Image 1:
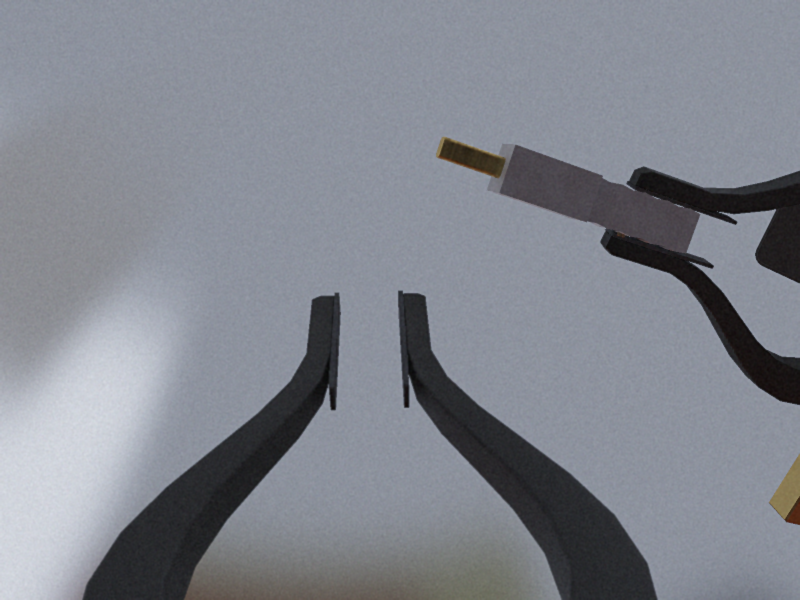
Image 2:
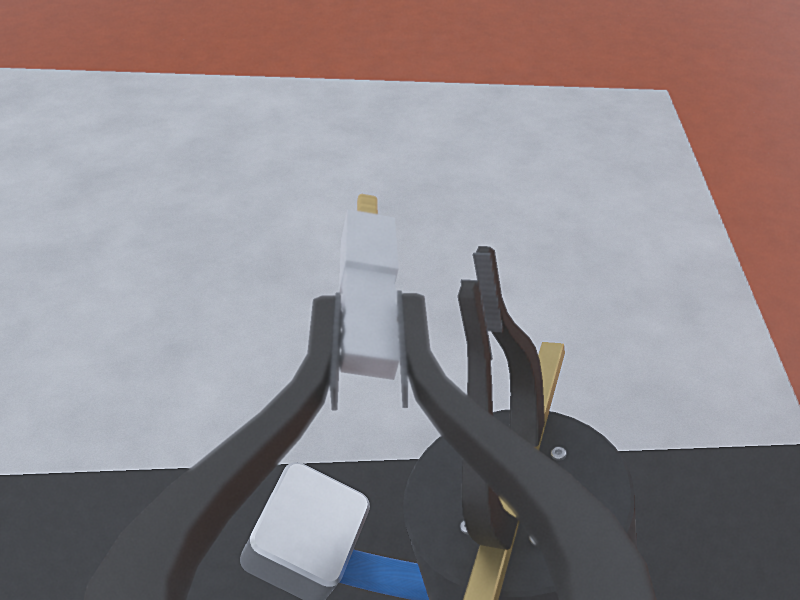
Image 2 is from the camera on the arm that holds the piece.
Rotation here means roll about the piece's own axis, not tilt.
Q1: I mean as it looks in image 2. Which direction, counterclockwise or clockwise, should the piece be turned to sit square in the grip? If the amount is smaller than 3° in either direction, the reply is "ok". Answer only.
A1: Counterclockwise
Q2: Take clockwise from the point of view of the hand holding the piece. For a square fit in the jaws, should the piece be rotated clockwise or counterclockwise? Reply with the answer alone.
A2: Counterclockwise
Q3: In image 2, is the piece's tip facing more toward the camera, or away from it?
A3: Away
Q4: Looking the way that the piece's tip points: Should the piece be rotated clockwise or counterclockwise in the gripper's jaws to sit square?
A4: Counterclockwise
